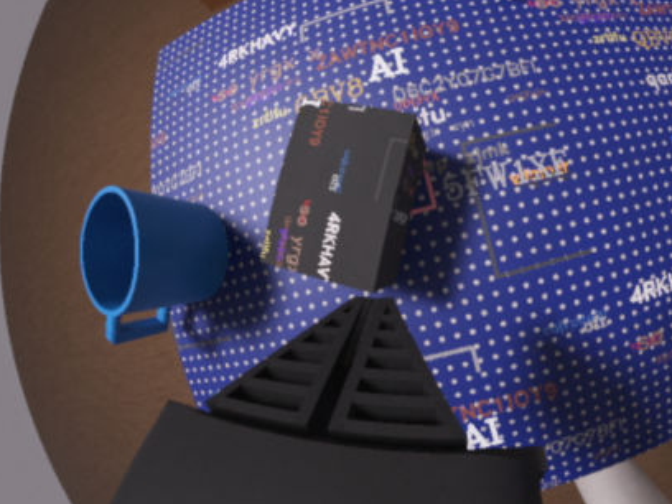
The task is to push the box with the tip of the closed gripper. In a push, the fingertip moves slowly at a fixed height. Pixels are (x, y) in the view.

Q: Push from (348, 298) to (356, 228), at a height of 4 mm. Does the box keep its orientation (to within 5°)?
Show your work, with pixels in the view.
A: In the view, it goes mostly up.
The center of mass is at (349, 197). Projected to the push's height, it's at (361, 203).
The push's line passes through the center of mass.
Pushing up, through the center of mass, slides it with almost no turn.
Answer: Yes
